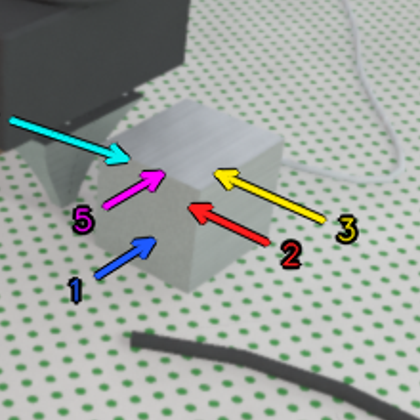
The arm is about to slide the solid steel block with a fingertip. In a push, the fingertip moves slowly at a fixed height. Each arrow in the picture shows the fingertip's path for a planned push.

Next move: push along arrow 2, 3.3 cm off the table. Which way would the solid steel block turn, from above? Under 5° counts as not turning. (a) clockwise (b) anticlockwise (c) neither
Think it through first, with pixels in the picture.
The push goes from (266, 242) to (192, 207).
In the picture, it goes mostly left.
The center of mass is at (187, 192). Projected to the push's height, it's at (189, 173).
The push's line passes below the center of mass.
Pushing left, below the center of mass, turns it clockwise.
Answer: a
